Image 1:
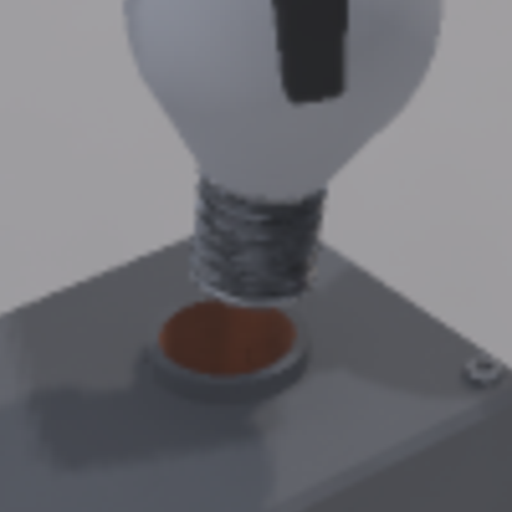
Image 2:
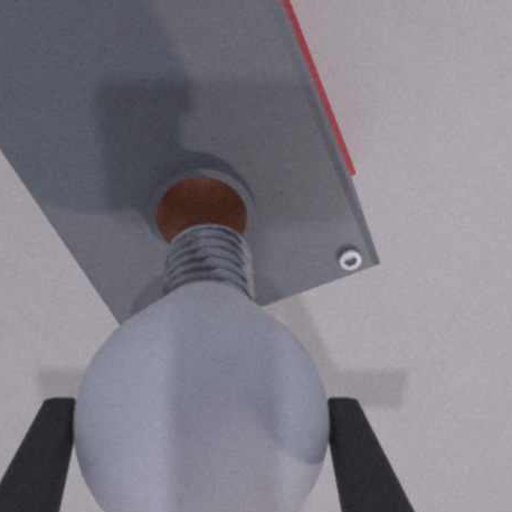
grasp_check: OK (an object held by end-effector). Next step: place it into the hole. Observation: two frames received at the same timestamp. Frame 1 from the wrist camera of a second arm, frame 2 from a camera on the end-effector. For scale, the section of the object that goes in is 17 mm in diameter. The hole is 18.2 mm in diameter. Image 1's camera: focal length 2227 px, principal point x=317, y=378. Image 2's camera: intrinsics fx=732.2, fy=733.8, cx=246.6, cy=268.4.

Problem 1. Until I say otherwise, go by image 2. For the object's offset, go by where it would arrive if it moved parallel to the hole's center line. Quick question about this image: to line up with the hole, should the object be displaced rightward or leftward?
It should be displaced leftward.
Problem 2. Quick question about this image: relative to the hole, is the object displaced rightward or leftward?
It's displaced rightward.
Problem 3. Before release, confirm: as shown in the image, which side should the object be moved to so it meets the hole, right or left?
Left
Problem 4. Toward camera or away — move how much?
4 mm toward the camera.
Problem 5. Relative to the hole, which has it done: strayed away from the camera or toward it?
away
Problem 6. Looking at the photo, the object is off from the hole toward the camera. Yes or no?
No
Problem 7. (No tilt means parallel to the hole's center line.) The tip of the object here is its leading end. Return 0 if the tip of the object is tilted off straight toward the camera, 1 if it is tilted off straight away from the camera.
0
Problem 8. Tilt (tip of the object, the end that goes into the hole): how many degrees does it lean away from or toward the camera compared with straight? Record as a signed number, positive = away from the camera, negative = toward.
-7°
